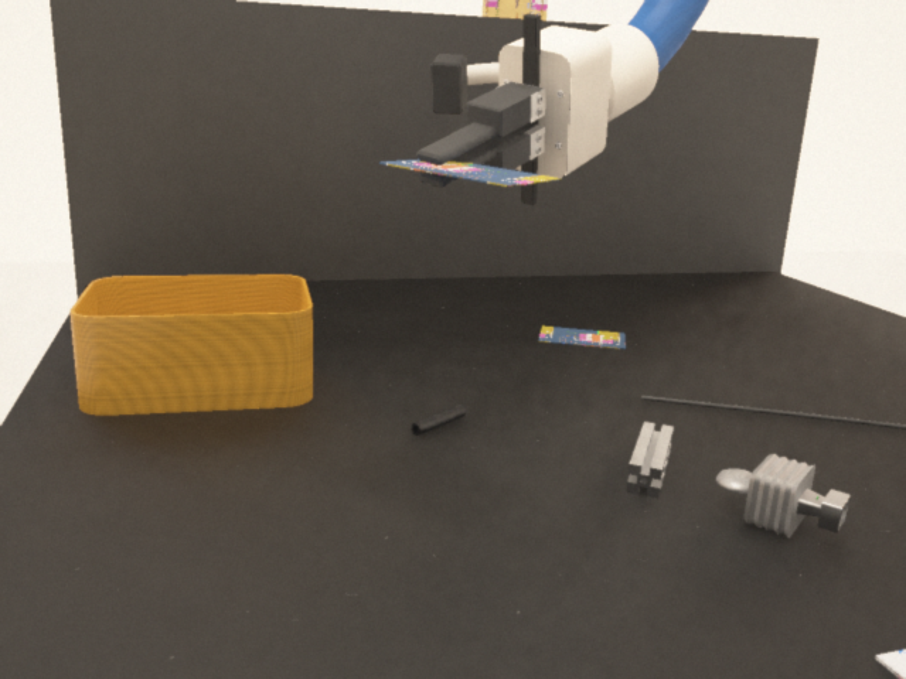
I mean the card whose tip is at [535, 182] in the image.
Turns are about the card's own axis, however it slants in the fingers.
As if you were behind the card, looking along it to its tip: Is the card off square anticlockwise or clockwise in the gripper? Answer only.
Anticlockwise
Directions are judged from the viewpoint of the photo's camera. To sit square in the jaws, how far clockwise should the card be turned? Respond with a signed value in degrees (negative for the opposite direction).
-17.2
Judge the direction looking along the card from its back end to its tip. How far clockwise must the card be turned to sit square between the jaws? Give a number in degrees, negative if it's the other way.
17.2
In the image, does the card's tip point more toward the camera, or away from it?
Toward
